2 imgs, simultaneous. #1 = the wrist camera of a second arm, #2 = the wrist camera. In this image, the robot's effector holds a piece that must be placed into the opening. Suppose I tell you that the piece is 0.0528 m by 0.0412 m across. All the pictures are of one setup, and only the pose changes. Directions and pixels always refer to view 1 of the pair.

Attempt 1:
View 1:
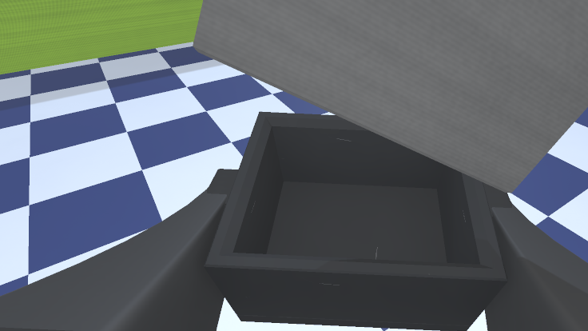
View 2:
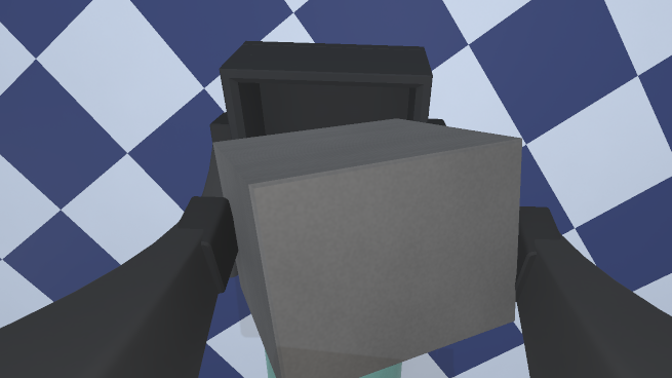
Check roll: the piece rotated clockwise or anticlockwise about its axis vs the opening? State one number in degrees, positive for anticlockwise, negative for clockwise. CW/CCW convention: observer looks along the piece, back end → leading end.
+2

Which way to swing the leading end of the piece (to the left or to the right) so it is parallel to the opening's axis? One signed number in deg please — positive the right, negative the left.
+25

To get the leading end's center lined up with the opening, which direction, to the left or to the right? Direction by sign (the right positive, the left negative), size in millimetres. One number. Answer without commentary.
0.0
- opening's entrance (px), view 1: x=360, y=179

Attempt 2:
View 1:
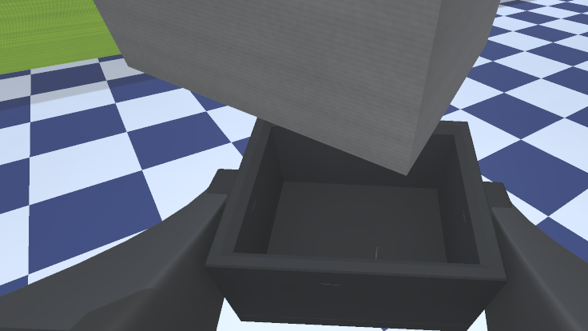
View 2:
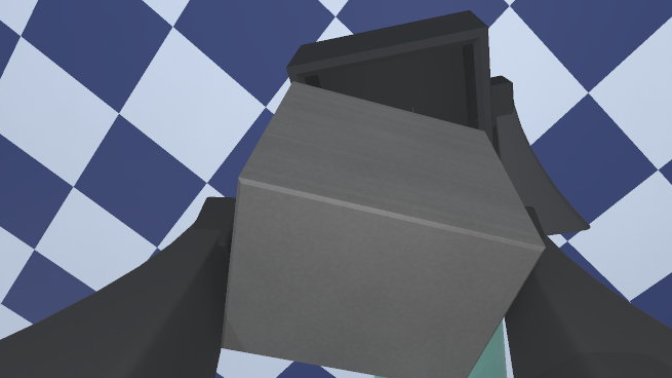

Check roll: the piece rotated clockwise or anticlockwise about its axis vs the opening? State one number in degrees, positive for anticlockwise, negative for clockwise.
-26

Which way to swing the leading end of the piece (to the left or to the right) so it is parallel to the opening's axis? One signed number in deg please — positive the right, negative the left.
0

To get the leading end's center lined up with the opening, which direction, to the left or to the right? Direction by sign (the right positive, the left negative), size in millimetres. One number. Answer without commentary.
+8.7
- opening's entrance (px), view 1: x=360, y=179
